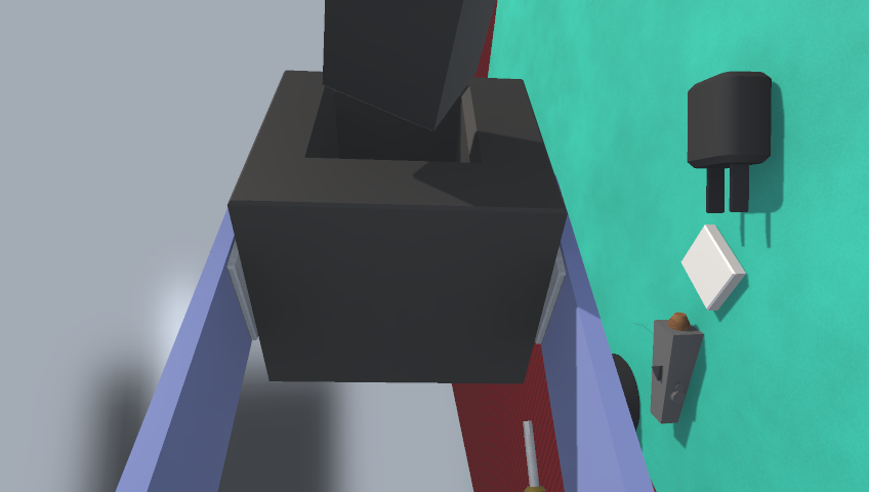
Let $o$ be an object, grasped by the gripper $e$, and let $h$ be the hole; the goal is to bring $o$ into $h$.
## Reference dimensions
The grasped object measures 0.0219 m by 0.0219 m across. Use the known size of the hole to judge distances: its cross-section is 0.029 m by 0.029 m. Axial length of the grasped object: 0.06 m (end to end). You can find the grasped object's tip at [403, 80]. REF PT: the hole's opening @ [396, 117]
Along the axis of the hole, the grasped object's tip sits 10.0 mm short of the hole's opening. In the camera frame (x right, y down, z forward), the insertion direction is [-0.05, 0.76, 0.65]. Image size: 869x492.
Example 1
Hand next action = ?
Swing the object's back end 7° left and 10° away from the camera, pivoting on its tip. Twist it 23° counterclockwise, as seen from its back end. Shift the object 4.3 mm away from the camera. Then slide it straight in.
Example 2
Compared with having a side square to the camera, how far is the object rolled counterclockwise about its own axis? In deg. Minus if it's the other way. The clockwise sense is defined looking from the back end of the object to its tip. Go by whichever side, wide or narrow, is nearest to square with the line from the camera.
-20
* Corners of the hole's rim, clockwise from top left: [333, 84], [462, 89], [471, 157], [316, 152]
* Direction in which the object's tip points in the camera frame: [-0.18, 0.62, 0.76]
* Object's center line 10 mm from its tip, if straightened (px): [403, 27]
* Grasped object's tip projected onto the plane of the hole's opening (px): [402, 127]
